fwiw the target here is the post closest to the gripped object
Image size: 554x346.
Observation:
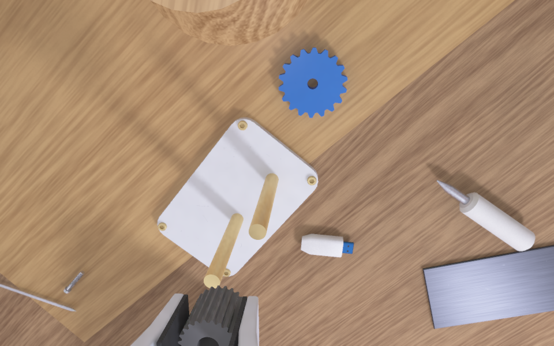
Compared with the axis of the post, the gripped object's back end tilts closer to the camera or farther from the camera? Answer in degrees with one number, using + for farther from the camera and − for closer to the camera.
-6
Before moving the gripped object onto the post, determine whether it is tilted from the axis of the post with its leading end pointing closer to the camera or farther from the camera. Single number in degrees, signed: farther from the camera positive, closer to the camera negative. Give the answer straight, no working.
+6
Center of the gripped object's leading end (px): (221, 309)
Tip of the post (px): (211, 281)
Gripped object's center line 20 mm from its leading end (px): (210, 340)
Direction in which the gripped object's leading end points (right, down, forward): [0.08, -0.23, 0.97]
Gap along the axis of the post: 16.9 mm
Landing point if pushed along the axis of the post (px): (229, 284)
